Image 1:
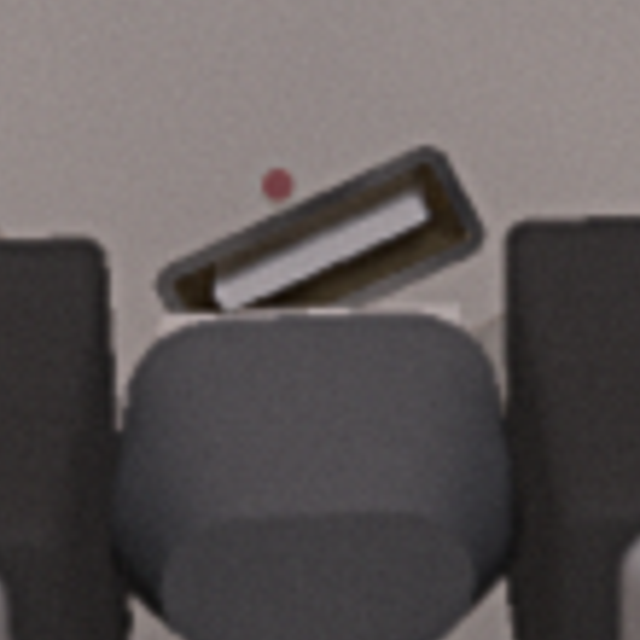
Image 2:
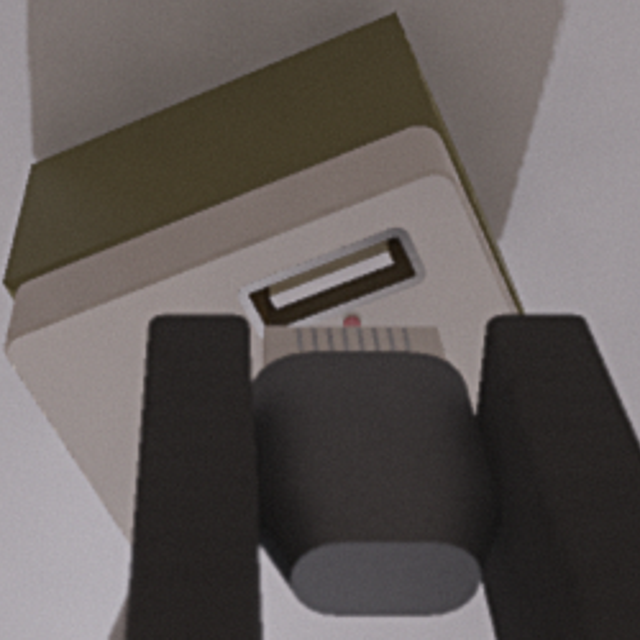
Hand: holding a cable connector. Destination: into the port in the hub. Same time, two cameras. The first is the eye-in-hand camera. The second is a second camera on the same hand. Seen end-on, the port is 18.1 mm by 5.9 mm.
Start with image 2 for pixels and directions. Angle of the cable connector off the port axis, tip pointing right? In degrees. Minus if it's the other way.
1
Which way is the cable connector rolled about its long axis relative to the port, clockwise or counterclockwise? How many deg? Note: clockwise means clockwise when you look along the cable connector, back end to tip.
clockwise, 25 deg
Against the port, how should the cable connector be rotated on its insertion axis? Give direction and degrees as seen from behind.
Anticlockwise 25°
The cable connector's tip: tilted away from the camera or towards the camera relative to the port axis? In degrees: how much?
towards, 1 deg
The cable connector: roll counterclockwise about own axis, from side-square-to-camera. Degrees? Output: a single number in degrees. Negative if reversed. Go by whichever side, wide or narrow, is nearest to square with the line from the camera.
-10
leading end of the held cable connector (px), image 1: (311,351)
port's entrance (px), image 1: (320,260)
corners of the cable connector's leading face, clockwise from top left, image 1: (157,314), (461,302), (462,387), (163,400)
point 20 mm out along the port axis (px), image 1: (320,399)
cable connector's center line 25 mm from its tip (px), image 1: (317,552)
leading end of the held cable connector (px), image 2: (349,346)
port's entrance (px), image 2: (331,284)
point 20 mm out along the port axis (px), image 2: (353,409)
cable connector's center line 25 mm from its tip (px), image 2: (380,543)
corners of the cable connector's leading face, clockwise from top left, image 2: (263,325), (438,325), (434,368), (262,368)
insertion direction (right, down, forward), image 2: [-0.01, -0.40, 0.92]
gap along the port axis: 11.8 mm
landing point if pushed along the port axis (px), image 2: (337,278)
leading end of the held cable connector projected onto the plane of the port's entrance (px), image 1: (311,272)
